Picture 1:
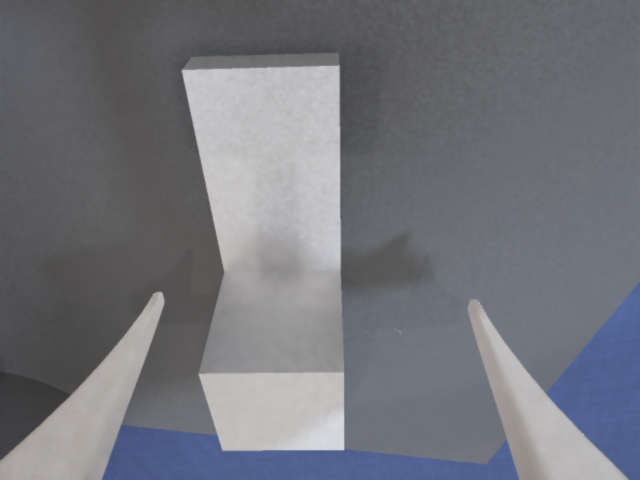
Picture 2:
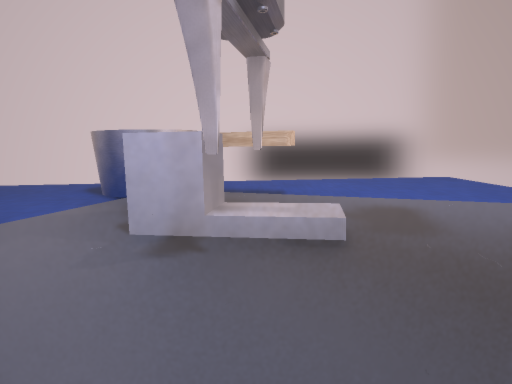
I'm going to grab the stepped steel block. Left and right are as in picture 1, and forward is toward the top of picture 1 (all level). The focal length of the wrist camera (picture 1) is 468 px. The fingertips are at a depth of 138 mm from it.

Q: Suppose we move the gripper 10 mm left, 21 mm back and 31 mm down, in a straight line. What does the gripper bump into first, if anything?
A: Nothing
